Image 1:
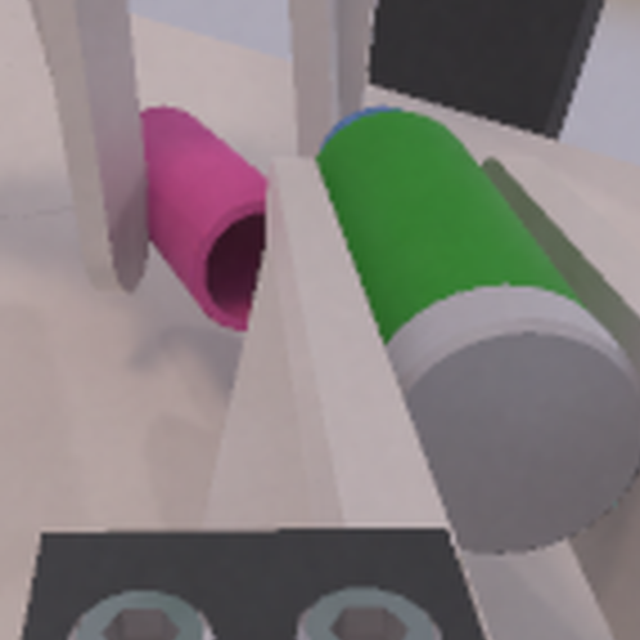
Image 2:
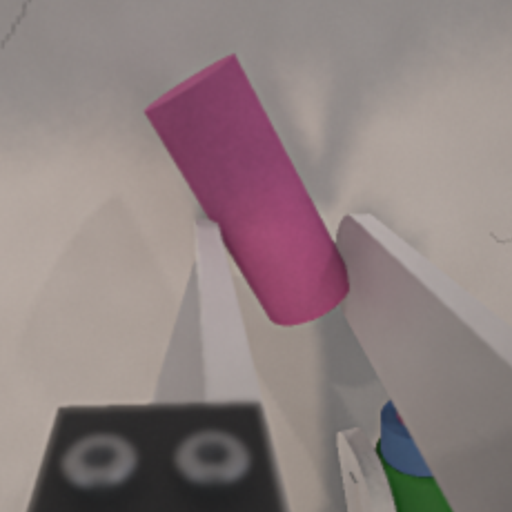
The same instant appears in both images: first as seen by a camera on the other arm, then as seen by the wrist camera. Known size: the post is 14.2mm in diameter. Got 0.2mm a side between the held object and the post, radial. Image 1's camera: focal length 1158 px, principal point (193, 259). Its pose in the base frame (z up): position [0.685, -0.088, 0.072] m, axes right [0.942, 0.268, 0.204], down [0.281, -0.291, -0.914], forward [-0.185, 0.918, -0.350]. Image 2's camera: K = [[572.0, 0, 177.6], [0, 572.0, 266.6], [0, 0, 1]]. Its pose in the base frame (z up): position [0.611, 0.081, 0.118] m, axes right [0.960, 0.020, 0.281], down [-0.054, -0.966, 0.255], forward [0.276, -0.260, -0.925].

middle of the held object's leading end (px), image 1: (260, 267)
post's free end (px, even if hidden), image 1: (371, 151)
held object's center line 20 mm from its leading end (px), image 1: (210, 215)
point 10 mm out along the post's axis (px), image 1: (358, 125)
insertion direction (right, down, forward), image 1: [0.00, 0.39, -0.92]
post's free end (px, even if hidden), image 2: (415, 392)
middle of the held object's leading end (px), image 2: (309, 296)
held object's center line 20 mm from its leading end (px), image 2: (262, 213)
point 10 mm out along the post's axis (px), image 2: (409, 343)
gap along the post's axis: 13.4 mm
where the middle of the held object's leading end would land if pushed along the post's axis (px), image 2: (319, 354)
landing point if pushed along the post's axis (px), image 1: (267, 313)
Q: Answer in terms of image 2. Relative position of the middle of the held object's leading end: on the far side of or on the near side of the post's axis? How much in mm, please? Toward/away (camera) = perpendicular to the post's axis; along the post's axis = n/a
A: 15.1 mm to the far side
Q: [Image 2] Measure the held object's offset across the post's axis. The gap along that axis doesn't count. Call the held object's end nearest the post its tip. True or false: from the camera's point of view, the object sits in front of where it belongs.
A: False
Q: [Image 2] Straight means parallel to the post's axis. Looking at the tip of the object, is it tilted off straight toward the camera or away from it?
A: Away
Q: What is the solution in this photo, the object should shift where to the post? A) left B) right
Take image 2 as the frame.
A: B
